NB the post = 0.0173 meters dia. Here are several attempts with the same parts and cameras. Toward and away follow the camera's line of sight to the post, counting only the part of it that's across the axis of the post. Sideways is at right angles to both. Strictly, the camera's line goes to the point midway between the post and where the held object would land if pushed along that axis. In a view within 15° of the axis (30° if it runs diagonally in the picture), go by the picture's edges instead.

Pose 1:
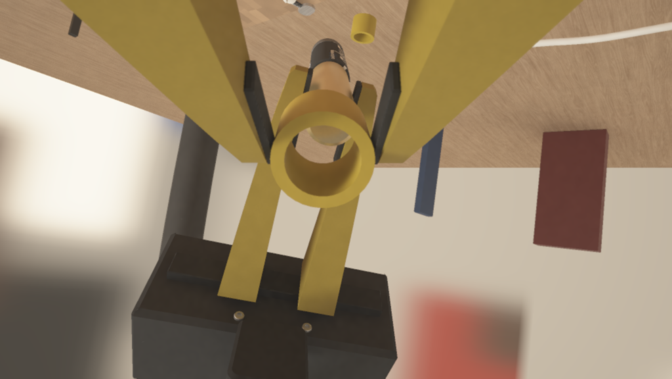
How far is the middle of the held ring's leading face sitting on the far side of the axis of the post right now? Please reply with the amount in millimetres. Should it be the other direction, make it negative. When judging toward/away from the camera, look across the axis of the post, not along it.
-2
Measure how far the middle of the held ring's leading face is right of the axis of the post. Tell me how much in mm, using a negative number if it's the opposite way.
-3
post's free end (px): (331,122)
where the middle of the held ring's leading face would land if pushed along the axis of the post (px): (322,116)
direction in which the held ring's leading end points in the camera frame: [-0.03, -0.46, 0.89]

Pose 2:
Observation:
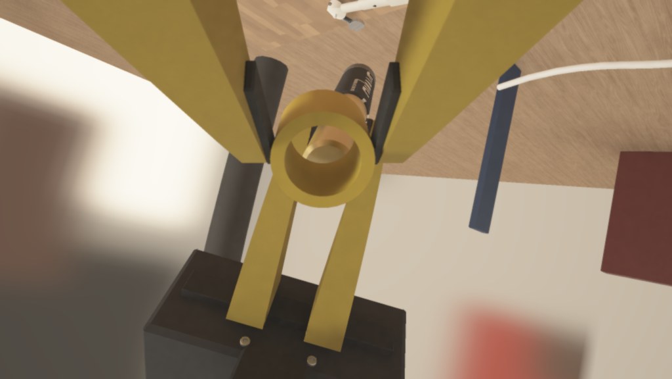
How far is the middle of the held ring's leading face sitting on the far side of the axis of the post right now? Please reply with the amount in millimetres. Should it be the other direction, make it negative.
-11
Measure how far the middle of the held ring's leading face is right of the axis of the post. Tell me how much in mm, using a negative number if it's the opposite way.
-5
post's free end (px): (327,167)
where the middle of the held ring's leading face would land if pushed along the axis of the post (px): (325,128)
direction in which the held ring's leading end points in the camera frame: [-0.03, -0.46, 0.89]
